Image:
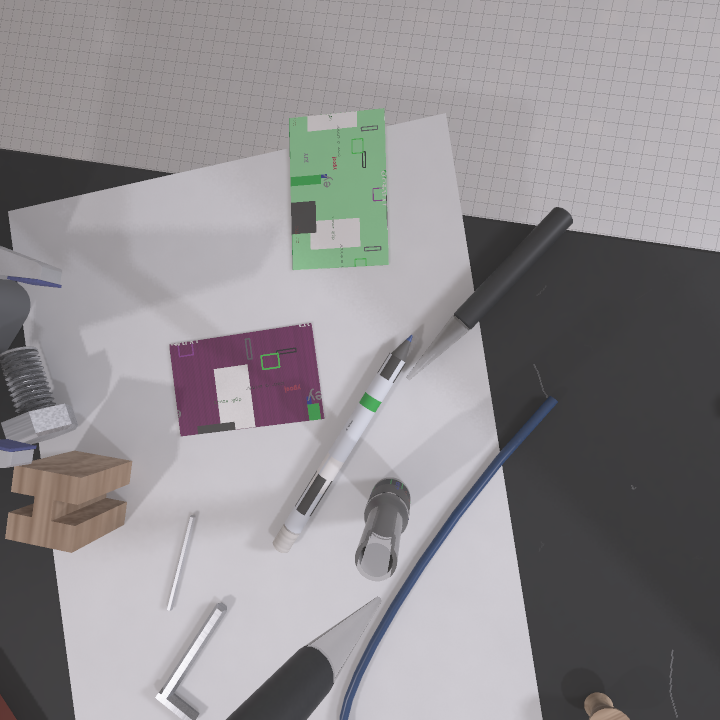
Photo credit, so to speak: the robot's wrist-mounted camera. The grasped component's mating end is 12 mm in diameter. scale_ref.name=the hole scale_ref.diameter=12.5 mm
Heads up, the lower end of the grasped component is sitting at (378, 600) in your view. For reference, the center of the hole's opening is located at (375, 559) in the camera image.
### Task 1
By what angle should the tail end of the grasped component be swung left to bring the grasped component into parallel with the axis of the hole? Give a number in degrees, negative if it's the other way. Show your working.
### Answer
Tip at (378, 600)
50 mm back along its center line: (293, 691)
If it were straight, that would be at (357, 709)
The difference has a component of 67.3 px left
At about 4.29 px/mm, that's 67.3 / 4.29 = 15.7 mm
Its tail end leans asin(15.7 / 50) = 18° that way, so its tip points right
Answer: -18
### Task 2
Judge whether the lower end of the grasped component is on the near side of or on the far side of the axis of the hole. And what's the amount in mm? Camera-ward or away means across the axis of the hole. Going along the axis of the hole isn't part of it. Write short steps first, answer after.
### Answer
Tip at (378, 600), hole at (375, 559)
Gap along the axis ≈ 15.2 mm
Pushed straight in, it lands at (382, 579)
Its miss has a component of 17.3 px to the far side
Scale that way ≈ 2.68 px/mm
Offset = 17.3 / 2.68 = 6.5 mm
Answer: 6.5 mm to the far side
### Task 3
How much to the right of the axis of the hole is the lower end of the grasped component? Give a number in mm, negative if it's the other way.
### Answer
+3.8
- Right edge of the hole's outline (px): (392, 564)
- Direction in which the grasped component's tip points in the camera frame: [0.45, 0.02, 0.89]
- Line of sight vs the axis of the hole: 23°
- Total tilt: 19°
